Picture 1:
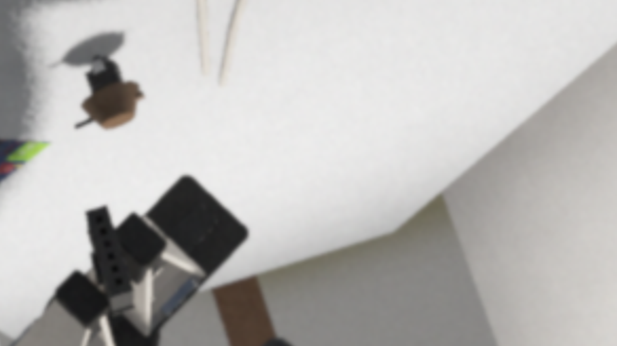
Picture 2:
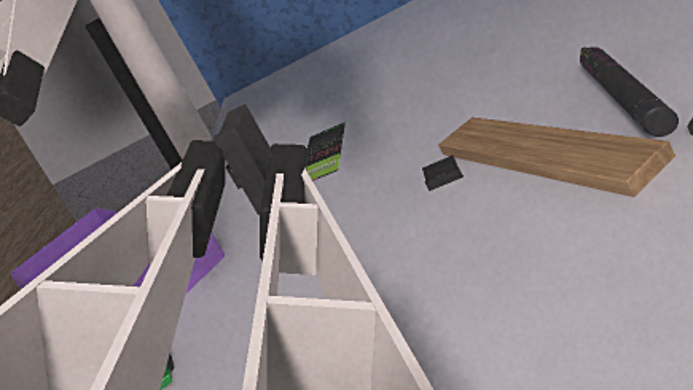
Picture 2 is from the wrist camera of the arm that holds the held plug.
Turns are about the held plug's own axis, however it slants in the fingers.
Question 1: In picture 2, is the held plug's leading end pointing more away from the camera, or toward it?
Away
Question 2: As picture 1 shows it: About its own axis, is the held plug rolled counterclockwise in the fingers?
No
